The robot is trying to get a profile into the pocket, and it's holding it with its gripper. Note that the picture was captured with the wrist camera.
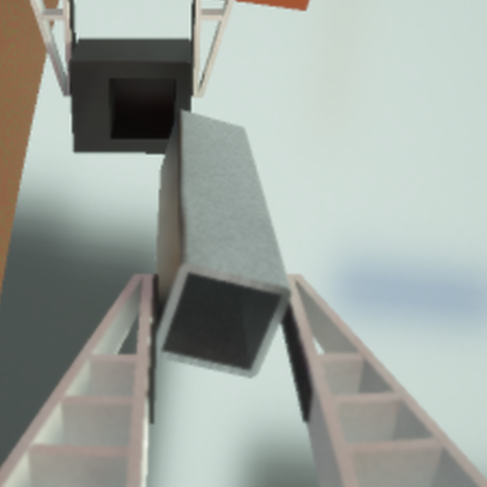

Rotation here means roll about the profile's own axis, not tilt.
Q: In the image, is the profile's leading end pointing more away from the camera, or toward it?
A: Away

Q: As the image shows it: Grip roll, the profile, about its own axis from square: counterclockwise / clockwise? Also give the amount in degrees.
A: Clockwise, 16°

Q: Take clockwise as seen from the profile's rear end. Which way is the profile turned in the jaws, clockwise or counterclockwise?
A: Clockwise
